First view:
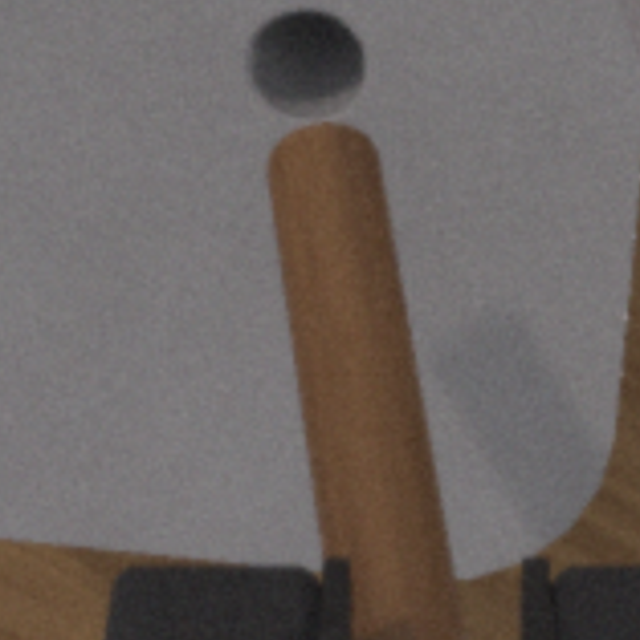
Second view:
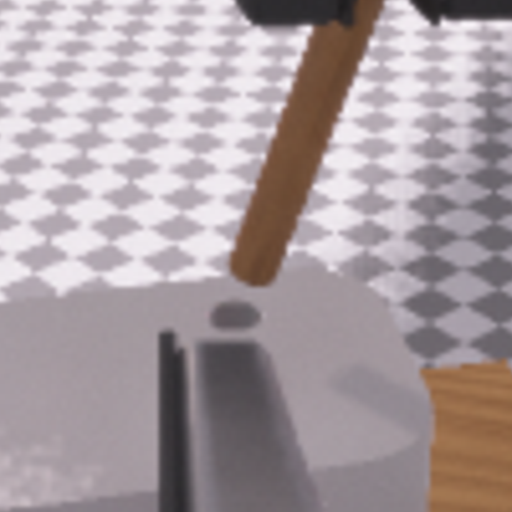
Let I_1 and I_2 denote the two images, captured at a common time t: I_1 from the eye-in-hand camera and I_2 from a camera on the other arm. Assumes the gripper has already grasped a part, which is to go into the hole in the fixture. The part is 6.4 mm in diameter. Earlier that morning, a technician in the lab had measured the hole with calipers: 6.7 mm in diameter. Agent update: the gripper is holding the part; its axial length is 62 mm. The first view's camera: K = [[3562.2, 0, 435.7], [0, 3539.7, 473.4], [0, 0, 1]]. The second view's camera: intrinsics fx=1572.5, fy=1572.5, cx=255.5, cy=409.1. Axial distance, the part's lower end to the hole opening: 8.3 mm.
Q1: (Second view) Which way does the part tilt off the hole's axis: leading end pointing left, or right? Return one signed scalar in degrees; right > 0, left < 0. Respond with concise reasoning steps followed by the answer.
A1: Leading end at x=252, y=268
30 mm back along its center line: x=323, y=80
If it were straight, that would be at x=246, y=38
The difference has a component of 73.9 px right
At about 9.0 px/mm, that's 73.9 / 9.0 = 8.2 mm
Its back end leans asin(8.2 / 30) = 16° that way, so its leading end points left
Answer: -16

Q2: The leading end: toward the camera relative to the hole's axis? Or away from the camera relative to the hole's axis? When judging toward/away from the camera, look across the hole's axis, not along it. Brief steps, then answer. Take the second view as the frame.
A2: The second view: leading end at x=252, y=268, hole at x=234, y=315
The first view: leading end at x=323, y=166, hole at x=307, y=67
Let g be the gap along the axis, d the offset away from the second view's camera, and s the offset to the right in the second view
s ≈ 2.5 mm
In the second view it looks 5.8 mm out along the axis: 0.84 g + 0.54 d = 5.8
In the first view it looks 4.9 mm out along the axis: 0.37 g - 0.92 d - 0.09 s = 4.9
Solving: g = 8.3 mm, d = -2.2 mm
Answer: toward

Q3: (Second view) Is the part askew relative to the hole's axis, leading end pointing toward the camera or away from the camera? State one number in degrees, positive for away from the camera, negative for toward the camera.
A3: 15
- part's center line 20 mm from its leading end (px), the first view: x=363, y=411
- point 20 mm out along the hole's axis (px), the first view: x=260, y=201
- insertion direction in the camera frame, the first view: [0.09, -0.45, 0.89]
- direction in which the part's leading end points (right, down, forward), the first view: [-0.13, -0.70, 0.71]
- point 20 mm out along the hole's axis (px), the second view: x=229, y=175
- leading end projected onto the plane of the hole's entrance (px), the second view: x=254, y=324
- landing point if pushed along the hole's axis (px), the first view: x=340, y=112
